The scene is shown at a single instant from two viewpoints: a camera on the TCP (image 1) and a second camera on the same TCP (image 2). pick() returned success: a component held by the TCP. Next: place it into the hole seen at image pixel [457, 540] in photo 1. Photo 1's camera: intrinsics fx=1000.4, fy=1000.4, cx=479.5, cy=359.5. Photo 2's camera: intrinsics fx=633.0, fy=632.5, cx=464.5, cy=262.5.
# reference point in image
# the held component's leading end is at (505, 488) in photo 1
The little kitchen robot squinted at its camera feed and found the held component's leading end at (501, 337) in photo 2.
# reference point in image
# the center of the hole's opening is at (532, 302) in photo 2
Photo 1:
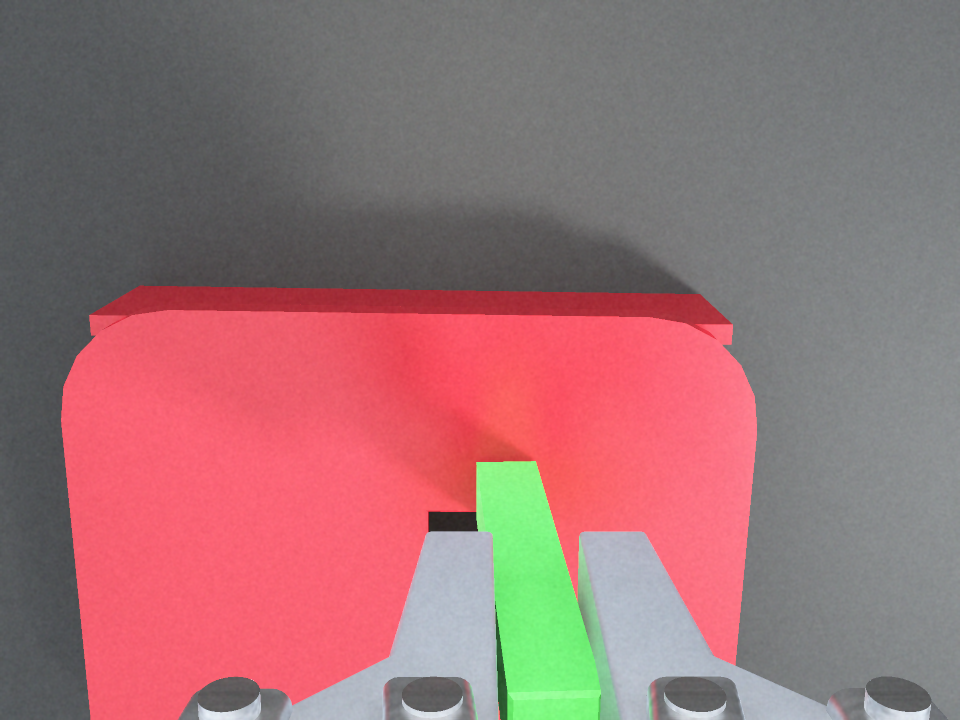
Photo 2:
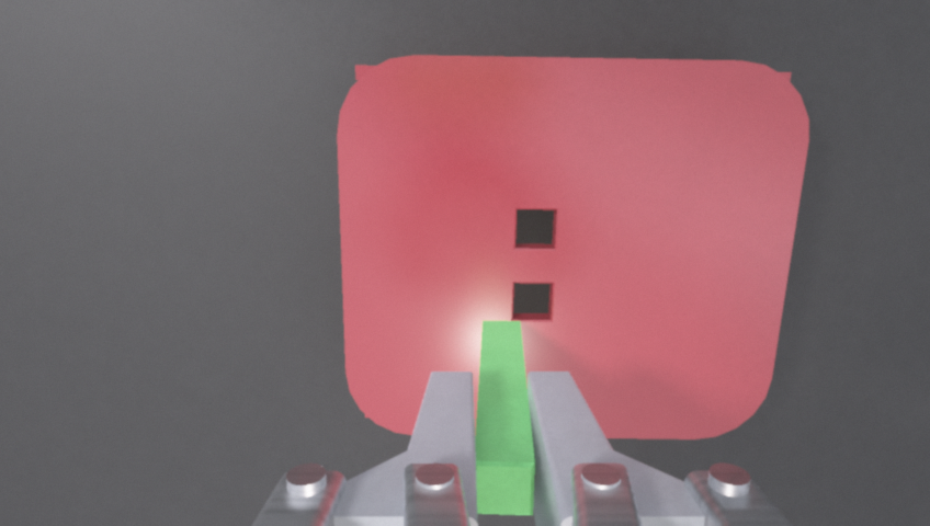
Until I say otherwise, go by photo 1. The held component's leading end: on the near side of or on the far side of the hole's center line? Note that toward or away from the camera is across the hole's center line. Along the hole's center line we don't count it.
Near side

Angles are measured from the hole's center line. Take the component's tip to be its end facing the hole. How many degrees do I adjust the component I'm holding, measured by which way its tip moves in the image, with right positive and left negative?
3°

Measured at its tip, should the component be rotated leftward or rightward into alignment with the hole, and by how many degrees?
Rightward, 3°

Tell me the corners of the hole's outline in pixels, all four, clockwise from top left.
(427, 512), (487, 513), (486, 567), (427, 567)

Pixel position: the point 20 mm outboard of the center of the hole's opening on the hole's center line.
(454, 607)

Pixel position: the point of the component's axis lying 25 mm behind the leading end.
(521, 567)

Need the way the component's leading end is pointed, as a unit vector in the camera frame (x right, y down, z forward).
[-0.05, -0.26, 0.96]

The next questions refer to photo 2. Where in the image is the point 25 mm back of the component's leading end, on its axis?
(501, 386)

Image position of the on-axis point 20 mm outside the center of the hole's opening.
(543, 334)

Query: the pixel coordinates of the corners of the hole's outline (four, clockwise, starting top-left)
(514, 283), (553, 283), (551, 320), (512, 320)

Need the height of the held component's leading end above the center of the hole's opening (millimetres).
0.3

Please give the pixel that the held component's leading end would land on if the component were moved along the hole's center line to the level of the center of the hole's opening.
(501, 337)

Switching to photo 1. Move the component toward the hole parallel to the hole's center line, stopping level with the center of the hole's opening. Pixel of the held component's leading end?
(505, 487)

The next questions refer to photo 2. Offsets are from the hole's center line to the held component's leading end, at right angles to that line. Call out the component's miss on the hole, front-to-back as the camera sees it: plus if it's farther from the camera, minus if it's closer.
+6.6 mm

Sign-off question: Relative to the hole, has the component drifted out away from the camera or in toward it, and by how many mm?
Out away from the camera, 6.6 mm
